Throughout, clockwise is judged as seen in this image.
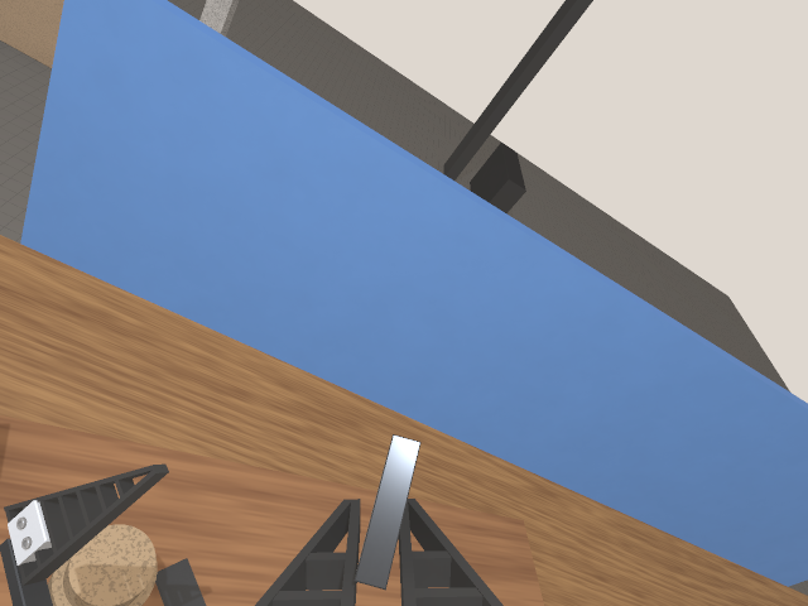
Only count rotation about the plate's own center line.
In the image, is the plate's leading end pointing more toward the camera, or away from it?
Away

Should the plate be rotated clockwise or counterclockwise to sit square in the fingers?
Counterclockwise
